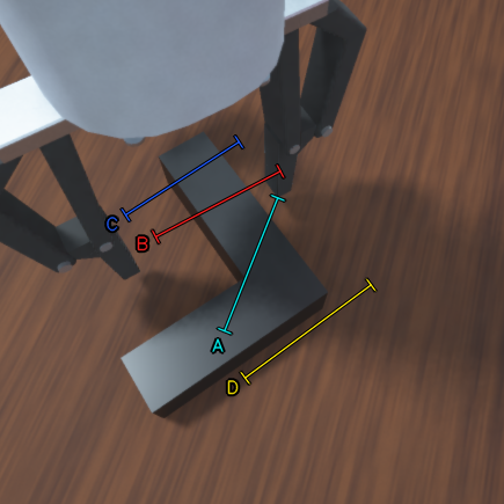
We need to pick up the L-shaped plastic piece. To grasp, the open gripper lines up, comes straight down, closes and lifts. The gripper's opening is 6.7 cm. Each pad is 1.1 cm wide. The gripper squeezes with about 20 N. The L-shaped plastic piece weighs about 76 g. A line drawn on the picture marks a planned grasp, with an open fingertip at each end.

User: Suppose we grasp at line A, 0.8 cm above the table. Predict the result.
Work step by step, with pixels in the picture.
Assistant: Open fingertips: (224, 330) and (277, 197)
Way in: a finger hits the L-shaped plastic piece at (228, 343).
Answer: A finger hits the L-shaped plastic piece on the way in.
